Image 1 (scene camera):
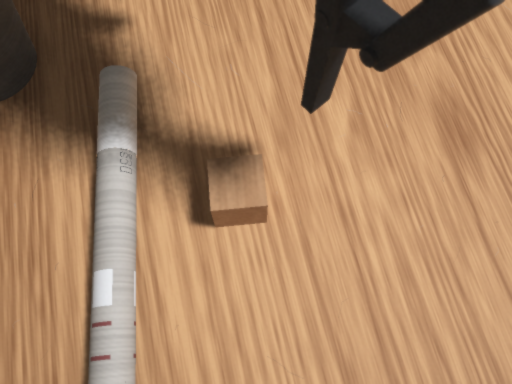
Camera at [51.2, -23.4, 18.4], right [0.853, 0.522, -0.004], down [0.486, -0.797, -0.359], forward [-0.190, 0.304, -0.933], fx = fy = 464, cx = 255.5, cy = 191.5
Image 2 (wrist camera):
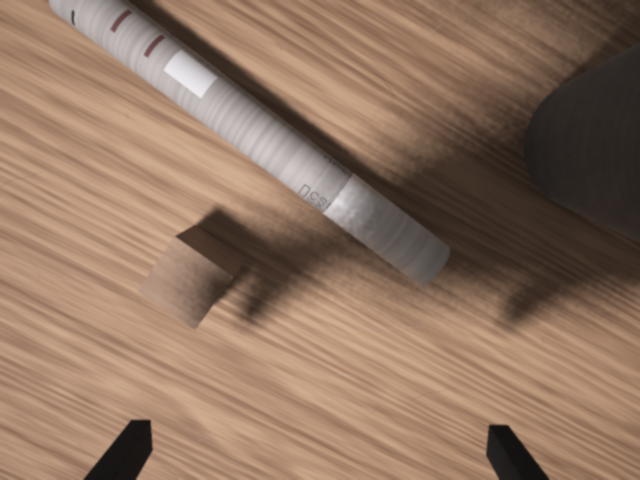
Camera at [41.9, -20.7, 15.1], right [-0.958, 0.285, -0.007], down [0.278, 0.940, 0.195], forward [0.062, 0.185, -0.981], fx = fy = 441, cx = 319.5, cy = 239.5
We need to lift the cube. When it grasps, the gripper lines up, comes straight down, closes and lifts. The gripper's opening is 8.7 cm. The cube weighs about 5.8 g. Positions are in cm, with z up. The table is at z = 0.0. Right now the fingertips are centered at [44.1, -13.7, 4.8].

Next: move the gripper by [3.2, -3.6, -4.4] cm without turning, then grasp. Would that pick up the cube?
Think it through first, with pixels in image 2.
Open fingertips: [78, 290] and [328, 293]
Their height above the table: 0.4 cm
Way in: clear.
The fingers overlap it by 1.7 cm from their tips.
They meet a corner or a slope.
That's too steep for friction to hold.
Answer: No

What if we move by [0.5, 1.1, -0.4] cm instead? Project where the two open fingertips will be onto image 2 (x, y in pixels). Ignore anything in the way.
[154, 463] and [471, 468]

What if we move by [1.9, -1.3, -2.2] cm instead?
[105, 369] and [389, 373]

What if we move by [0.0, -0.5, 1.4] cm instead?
[118, 454] and [505, 460]
